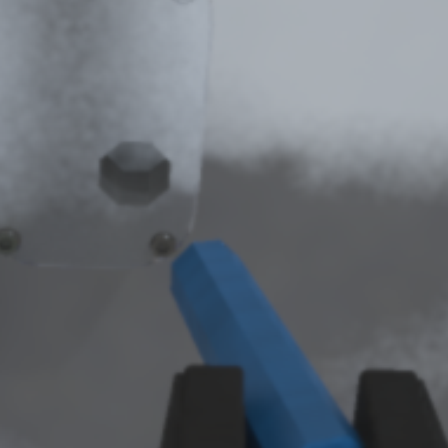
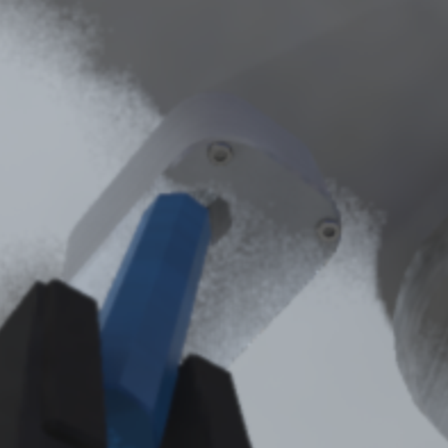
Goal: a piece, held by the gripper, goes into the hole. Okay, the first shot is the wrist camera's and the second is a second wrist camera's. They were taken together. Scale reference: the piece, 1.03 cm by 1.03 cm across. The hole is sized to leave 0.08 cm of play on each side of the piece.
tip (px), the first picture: (204, 271)
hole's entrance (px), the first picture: (134, 174)
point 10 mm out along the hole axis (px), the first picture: (132, 201)
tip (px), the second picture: (177, 222)
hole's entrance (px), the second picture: (199, 219)
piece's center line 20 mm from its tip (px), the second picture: (154, 291)
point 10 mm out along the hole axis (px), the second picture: (204, 249)
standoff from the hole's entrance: 20.3 mm
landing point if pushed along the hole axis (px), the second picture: (171, 162)
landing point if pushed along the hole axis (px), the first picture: (199, 208)

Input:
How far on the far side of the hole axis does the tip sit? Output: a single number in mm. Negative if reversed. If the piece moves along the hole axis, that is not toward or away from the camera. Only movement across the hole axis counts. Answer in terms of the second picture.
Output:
-12.3

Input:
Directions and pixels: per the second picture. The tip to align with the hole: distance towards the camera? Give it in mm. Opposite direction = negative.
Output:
-12.3

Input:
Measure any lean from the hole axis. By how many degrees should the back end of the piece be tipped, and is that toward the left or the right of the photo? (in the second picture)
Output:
11.7°, toward the right.

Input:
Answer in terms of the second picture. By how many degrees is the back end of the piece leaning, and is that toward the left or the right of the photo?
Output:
11.7°, toward the left.

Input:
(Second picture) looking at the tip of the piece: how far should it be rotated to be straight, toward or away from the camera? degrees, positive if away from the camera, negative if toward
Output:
-5.6°
